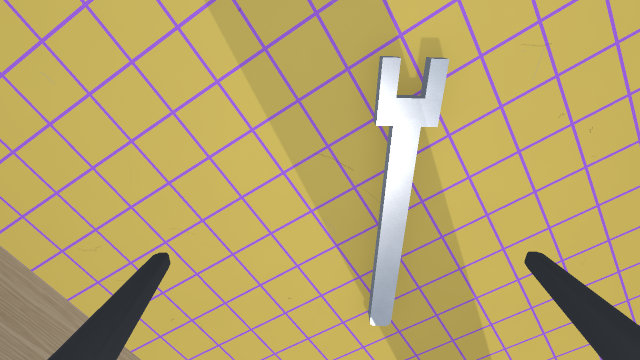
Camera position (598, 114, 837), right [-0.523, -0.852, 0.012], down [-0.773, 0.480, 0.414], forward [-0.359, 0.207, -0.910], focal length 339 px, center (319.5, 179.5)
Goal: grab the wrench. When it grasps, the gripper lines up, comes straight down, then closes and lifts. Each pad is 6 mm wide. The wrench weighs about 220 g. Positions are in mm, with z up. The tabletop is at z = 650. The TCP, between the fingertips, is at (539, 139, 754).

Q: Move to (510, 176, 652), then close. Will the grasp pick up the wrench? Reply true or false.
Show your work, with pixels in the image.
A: Open fingertips: (220, 213) and (391, 213)
Their height above the table: 2 mm
Way in: a finger hits the wrench at (393, 221).
Answer: false
